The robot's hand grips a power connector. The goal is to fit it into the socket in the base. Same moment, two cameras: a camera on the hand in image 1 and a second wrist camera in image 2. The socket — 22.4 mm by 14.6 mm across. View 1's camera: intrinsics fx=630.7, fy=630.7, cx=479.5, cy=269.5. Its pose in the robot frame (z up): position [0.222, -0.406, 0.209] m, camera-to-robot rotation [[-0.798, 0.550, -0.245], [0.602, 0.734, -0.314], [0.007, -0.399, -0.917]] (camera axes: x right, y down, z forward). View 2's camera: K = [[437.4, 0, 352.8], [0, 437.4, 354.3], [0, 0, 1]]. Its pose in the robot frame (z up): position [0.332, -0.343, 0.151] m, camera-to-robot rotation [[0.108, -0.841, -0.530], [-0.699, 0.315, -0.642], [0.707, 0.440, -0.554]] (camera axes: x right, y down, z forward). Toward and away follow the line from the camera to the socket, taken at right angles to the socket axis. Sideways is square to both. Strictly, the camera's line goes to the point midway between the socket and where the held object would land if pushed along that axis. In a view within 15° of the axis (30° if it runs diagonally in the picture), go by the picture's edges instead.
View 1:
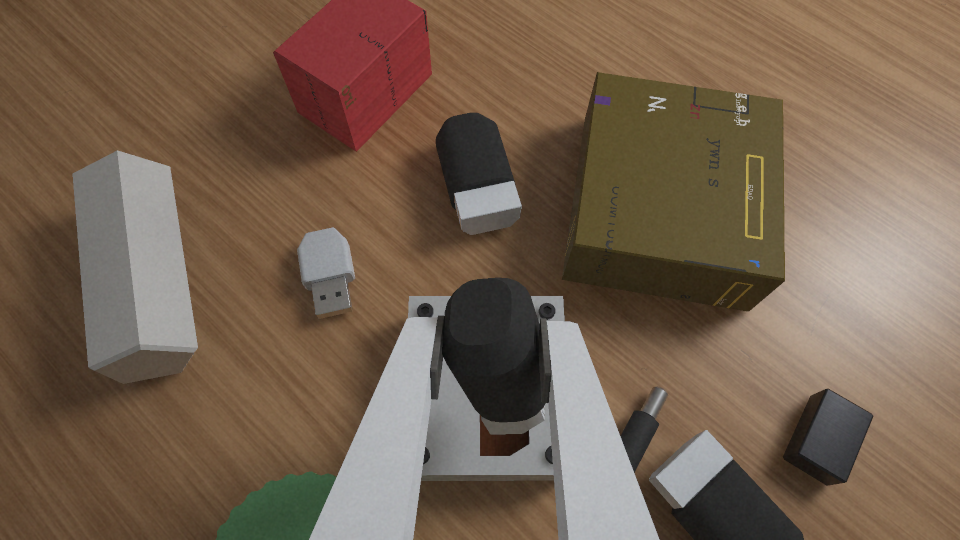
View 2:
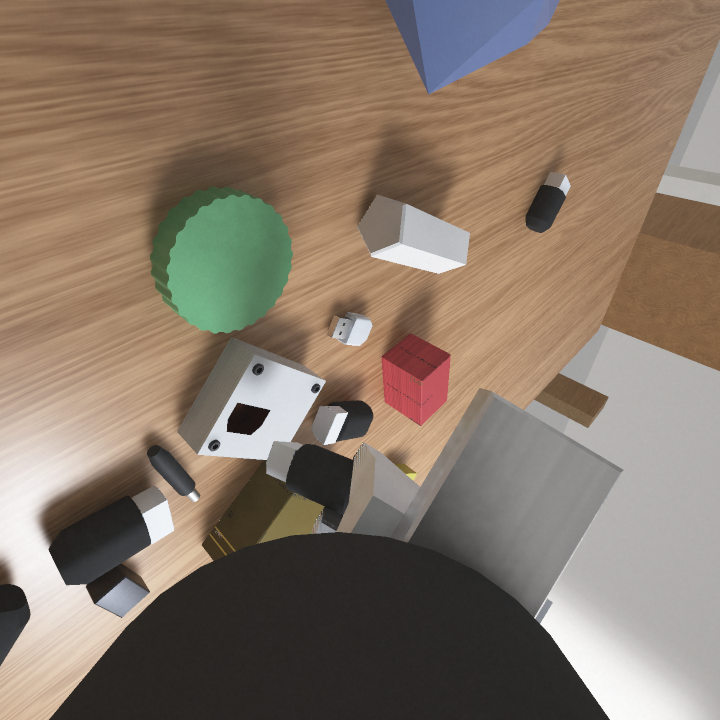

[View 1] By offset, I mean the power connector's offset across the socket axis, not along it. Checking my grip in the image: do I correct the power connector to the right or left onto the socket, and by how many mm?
Left, 2.7 mm
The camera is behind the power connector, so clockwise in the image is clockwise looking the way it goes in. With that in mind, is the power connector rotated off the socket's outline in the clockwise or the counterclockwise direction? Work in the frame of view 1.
It's rotated off in the clockwise direction.
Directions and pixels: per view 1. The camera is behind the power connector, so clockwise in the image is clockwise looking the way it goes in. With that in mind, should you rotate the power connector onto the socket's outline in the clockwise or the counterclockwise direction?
Rotate it in the counterclockwise direction.
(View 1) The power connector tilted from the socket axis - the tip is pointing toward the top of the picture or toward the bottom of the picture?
Down
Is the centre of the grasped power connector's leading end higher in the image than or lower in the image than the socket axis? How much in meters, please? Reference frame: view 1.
Higher, 0.0013 m
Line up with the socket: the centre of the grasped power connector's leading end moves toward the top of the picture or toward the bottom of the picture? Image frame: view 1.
Down
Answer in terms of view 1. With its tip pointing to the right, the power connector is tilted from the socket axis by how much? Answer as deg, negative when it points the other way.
14
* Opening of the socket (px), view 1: (504, 417)
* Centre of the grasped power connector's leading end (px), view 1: (518, 394)
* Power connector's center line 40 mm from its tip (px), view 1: (484, 318)
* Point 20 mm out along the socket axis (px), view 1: (507, 403)
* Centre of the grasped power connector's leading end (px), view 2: (280, 457)
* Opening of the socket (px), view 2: (247, 420)
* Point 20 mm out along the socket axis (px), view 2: (273, 444)
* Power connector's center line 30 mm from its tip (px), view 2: (341, 483)
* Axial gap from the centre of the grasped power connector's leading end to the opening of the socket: 0.0257 m
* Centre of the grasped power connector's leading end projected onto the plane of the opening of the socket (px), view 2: (246, 425)
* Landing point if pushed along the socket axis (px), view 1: (512, 412)
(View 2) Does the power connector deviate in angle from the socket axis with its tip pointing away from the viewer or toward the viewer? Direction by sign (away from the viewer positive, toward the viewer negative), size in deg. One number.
-6
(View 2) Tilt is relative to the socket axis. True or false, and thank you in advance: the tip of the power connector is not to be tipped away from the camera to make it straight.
False
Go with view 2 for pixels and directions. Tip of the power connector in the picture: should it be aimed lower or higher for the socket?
higher
